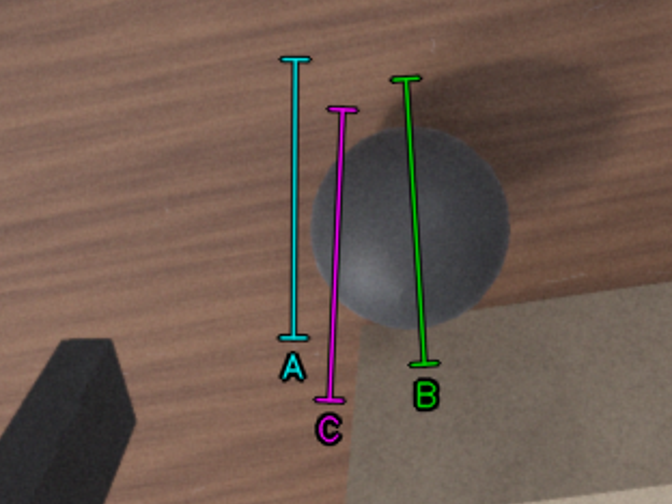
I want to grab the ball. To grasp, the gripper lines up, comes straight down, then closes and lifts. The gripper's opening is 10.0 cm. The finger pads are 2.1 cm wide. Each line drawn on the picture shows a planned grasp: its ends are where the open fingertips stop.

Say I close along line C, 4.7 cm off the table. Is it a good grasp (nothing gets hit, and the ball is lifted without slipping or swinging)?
No.
